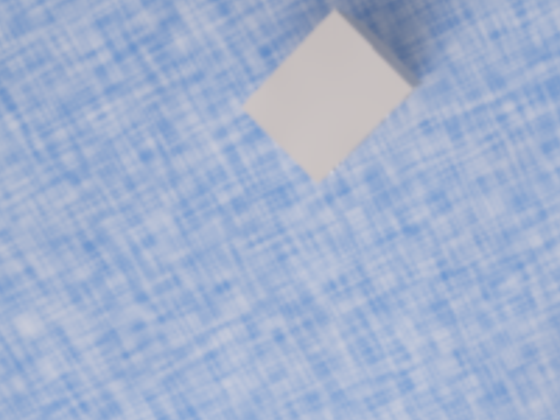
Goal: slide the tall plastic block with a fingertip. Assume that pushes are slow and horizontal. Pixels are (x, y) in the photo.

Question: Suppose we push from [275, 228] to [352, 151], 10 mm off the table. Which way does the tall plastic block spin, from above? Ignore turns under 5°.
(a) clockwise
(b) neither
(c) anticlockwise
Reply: c
